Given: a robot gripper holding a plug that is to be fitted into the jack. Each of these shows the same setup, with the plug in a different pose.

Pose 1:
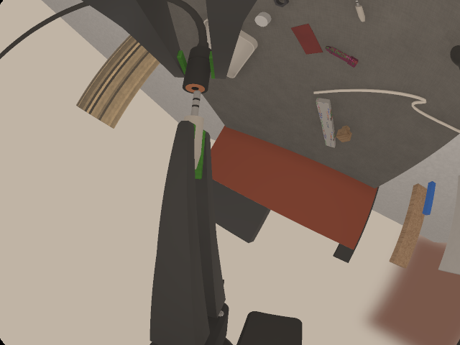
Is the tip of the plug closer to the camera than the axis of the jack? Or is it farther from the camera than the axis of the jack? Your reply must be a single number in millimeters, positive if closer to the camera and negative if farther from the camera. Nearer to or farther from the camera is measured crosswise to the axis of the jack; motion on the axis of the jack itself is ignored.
+1
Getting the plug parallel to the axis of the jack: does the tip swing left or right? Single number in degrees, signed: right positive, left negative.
+0.7
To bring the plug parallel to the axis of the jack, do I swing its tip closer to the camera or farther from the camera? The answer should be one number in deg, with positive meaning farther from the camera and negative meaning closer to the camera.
+1.5
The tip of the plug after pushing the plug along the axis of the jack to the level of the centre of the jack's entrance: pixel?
(198, 88)

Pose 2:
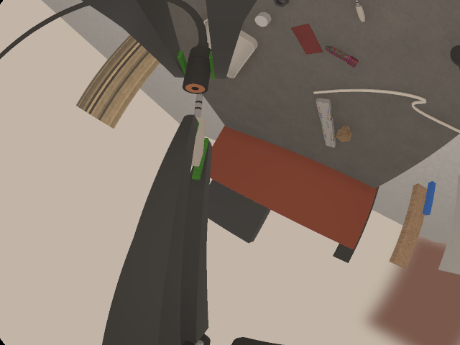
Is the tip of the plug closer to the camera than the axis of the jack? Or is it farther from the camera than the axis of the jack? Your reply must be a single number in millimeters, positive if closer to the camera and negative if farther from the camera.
-6
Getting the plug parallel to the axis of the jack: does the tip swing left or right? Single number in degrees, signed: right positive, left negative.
+0.9
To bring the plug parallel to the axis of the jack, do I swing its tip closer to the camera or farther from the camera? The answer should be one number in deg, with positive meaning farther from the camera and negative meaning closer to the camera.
+1.7
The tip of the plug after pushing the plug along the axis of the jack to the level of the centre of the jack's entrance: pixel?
(199, 94)

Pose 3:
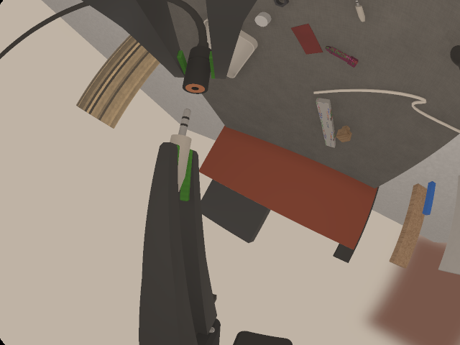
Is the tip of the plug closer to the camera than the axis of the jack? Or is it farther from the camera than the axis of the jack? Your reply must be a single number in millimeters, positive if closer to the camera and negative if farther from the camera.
+1
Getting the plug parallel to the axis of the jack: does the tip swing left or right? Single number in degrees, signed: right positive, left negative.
-5.0
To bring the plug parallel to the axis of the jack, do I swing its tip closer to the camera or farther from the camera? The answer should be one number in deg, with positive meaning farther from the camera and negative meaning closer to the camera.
-5.1
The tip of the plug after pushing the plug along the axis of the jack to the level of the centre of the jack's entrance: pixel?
(191, 87)

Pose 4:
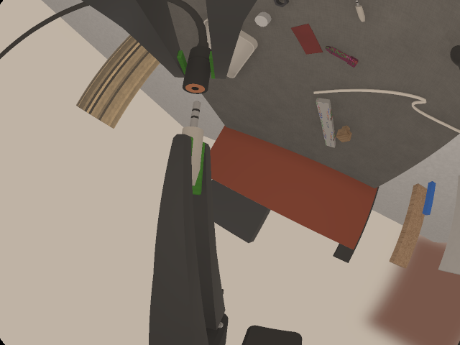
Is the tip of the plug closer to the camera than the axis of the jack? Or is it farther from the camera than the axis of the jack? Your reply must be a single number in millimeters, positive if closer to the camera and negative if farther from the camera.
+4
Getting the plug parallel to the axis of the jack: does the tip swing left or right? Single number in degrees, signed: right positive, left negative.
-0.9
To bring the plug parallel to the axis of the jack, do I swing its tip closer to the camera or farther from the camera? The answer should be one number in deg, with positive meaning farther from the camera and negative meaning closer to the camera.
-5.8
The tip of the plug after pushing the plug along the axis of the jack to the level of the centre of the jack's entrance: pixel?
(199, 85)

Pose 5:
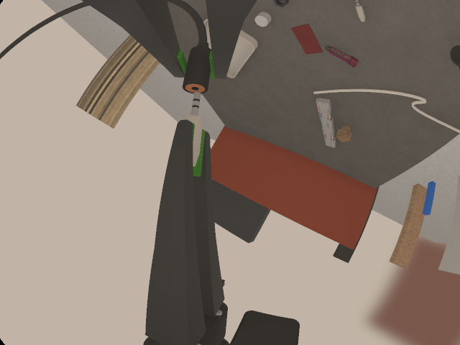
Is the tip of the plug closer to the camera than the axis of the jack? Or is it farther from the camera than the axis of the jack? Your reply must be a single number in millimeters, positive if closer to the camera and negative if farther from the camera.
-3
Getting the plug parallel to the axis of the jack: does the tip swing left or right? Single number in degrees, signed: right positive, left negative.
-0.2
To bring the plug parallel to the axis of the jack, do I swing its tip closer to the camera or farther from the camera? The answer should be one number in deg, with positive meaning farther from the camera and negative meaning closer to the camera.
+0.9
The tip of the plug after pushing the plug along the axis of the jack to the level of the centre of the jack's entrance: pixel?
(197, 91)

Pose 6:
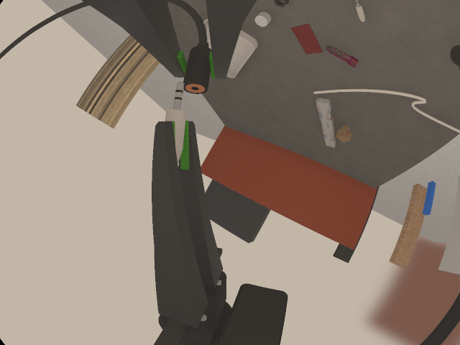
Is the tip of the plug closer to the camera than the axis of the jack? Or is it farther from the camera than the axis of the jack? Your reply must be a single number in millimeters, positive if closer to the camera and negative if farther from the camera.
+5
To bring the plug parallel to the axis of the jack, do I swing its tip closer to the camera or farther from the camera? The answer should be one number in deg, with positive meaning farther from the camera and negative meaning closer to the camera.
+9.7
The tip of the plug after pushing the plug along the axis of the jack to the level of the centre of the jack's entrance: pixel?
(180, 81)

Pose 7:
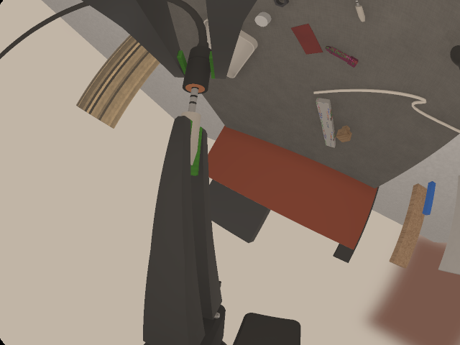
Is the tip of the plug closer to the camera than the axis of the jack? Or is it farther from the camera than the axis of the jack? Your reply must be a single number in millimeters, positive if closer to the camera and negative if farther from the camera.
0
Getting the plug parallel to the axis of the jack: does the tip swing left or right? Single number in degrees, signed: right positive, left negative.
0.0
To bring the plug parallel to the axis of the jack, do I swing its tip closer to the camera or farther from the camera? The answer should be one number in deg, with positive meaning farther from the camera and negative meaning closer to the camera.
0.0
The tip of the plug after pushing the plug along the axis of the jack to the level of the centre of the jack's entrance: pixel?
(195, 88)
